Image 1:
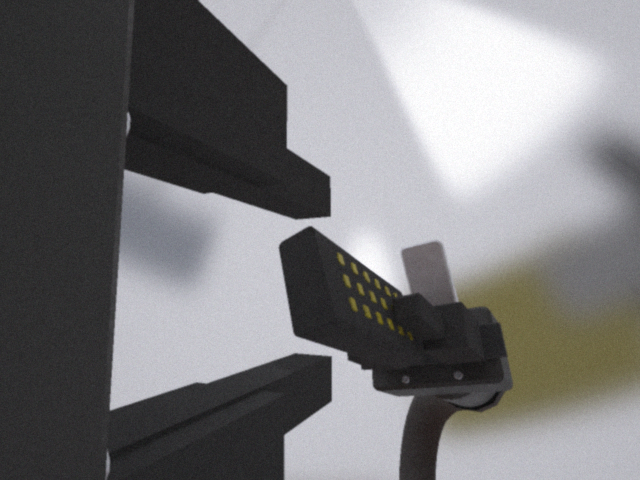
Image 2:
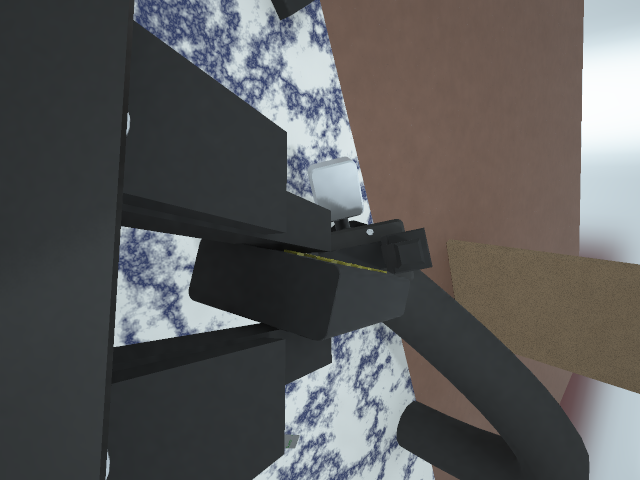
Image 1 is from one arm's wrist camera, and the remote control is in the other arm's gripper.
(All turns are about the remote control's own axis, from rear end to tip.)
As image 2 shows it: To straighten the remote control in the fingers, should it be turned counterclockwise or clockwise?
Counterclockwise
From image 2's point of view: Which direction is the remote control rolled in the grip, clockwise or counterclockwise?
Clockwise
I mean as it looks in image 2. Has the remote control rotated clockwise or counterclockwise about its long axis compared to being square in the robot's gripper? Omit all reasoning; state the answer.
Clockwise
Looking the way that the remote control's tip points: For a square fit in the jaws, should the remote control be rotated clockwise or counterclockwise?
Counterclockwise
